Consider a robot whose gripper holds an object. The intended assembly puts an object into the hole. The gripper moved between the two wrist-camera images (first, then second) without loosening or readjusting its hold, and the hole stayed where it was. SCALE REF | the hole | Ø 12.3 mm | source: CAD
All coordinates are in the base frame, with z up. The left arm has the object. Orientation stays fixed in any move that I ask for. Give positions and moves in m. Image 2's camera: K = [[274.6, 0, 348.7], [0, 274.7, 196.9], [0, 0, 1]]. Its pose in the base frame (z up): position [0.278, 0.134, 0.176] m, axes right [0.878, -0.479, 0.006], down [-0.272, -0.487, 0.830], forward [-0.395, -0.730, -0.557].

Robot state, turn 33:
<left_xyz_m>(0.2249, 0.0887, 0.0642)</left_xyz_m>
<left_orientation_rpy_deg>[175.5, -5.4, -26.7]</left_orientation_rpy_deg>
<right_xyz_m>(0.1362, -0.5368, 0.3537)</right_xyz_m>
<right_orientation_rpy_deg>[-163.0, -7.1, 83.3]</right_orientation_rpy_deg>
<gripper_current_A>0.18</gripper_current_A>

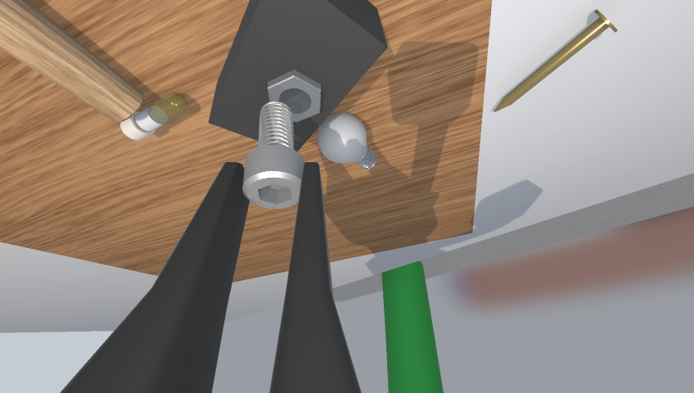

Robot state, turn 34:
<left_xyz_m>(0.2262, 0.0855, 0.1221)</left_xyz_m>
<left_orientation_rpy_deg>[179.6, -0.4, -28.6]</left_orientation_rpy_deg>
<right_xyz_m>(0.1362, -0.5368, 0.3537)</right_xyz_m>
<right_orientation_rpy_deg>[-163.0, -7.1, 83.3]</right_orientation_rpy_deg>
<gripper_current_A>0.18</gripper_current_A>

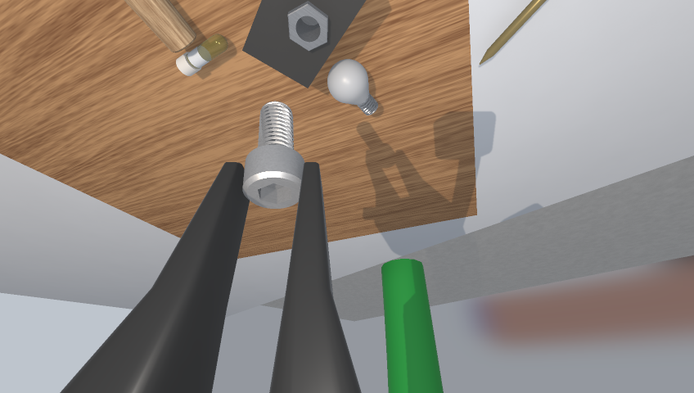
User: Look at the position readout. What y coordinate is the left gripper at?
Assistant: 0.0855 m
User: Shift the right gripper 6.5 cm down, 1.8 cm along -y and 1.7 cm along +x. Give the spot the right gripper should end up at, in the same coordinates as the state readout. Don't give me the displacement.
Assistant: (0.1532, -0.5548, 0.2887)
